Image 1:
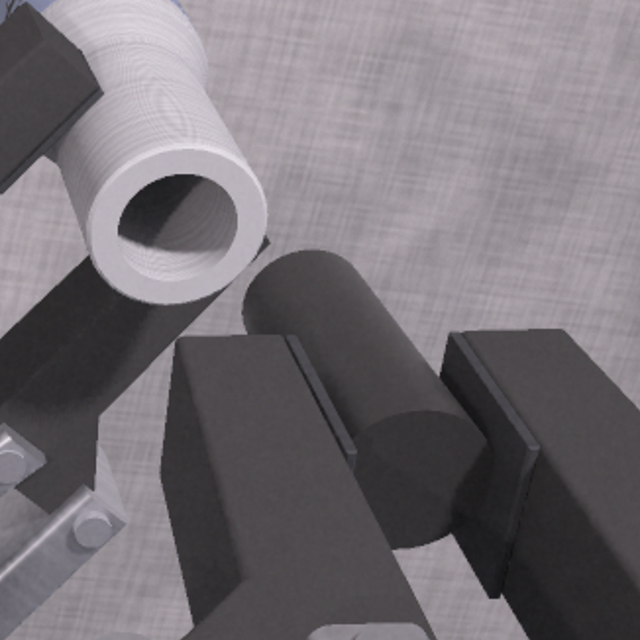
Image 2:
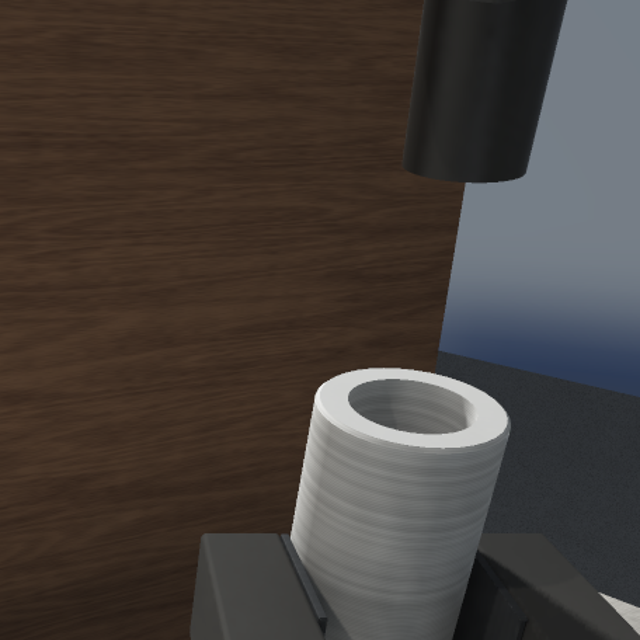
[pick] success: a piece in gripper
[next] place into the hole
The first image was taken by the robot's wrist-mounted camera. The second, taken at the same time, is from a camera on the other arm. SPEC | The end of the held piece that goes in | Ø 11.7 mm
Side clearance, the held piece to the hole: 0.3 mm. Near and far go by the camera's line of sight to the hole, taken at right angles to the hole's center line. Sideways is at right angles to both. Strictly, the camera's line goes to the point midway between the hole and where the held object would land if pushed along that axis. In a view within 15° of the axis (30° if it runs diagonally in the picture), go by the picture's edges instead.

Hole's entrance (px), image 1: (177, 228)
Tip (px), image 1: (303, 304)
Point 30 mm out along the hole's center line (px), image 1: (250, 384)
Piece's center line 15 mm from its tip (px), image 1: (354, 389)
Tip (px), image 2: (463, 167)
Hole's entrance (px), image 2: (411, 405)
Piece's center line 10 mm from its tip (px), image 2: (484, 55)
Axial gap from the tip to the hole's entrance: 21.7 mm
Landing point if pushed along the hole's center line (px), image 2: (416, 376)
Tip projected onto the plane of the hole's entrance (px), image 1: (244, 199)
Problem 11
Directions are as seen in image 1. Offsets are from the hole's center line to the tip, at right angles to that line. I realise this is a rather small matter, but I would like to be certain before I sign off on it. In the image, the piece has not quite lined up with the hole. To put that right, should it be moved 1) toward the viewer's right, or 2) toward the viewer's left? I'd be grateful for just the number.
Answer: 2
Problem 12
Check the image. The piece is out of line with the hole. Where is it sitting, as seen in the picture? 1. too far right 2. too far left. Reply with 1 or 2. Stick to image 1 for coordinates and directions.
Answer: 1
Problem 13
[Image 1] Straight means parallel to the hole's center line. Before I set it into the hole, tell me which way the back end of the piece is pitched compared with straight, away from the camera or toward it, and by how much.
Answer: Toward the camera by 2°
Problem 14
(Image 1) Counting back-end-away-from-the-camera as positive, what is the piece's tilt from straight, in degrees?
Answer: -2 degrees
